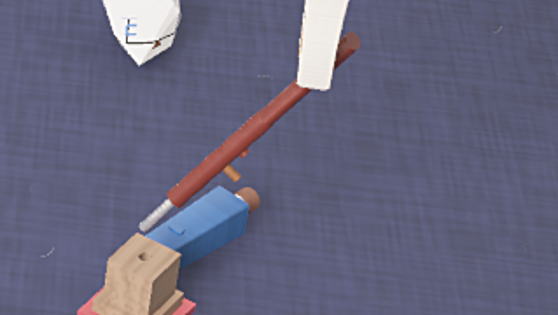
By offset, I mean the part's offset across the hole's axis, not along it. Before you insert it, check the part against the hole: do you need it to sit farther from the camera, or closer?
Farther

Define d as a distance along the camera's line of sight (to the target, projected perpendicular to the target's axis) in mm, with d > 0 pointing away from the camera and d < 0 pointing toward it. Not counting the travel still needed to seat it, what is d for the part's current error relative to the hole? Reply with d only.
-2

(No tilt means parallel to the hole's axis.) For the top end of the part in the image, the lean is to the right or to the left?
right

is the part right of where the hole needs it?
no
